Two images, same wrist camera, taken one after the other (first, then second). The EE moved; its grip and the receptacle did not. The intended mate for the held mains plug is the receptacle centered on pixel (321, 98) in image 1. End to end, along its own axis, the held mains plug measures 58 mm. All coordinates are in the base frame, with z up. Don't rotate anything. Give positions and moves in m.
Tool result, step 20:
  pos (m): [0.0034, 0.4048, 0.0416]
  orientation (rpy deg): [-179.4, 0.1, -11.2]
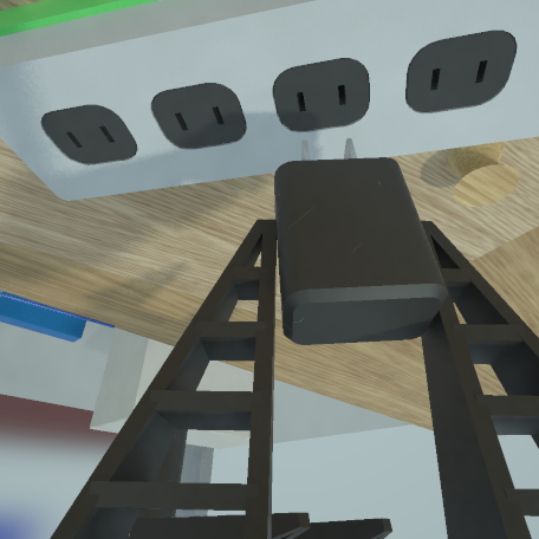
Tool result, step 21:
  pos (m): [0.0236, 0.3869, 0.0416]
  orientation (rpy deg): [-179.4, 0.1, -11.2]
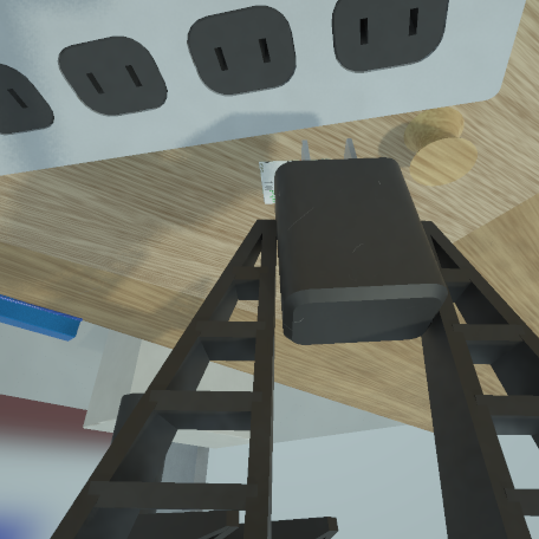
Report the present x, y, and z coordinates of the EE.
[0.0236, 0.3869, 0.0416]

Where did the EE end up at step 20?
[0.0034, 0.4048, 0.0416]

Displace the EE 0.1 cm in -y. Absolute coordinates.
[0.0236, 0.3859, 0.0416]
